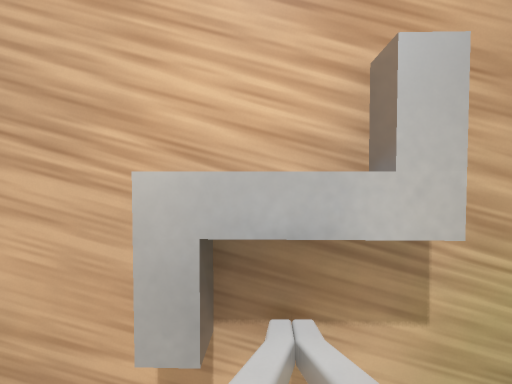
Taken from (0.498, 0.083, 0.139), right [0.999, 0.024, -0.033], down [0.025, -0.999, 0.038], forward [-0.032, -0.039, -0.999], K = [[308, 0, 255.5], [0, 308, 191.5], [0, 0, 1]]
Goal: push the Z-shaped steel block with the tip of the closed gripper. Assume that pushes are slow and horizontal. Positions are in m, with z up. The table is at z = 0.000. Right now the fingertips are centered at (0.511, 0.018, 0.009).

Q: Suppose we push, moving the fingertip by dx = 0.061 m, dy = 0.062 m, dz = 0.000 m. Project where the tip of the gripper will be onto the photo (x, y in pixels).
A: (443, 190)

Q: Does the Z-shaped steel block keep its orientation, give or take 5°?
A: No.
